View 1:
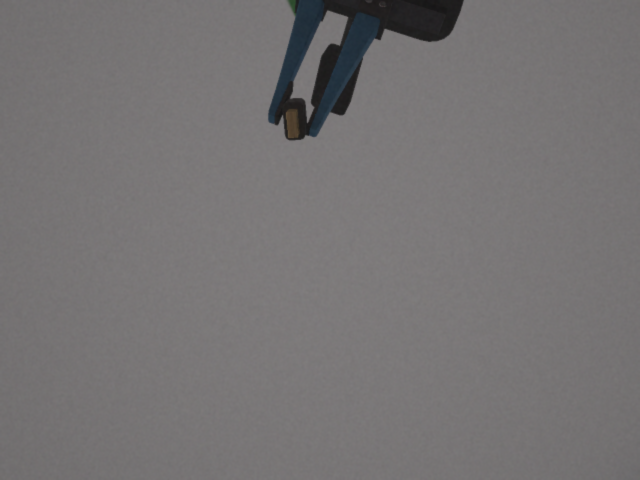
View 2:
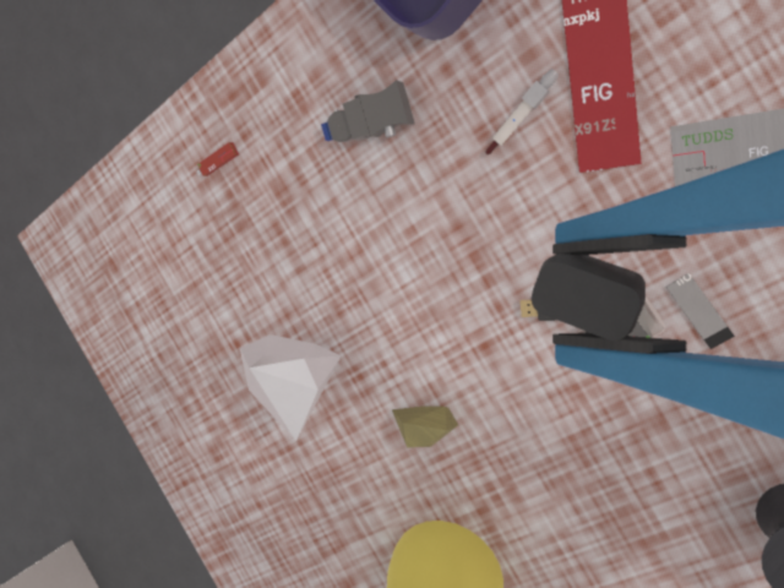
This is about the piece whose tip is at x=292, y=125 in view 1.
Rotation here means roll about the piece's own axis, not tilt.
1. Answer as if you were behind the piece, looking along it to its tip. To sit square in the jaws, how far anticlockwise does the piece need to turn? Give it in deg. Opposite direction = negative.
21
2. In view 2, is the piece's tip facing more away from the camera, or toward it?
away
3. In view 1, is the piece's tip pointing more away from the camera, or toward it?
toward
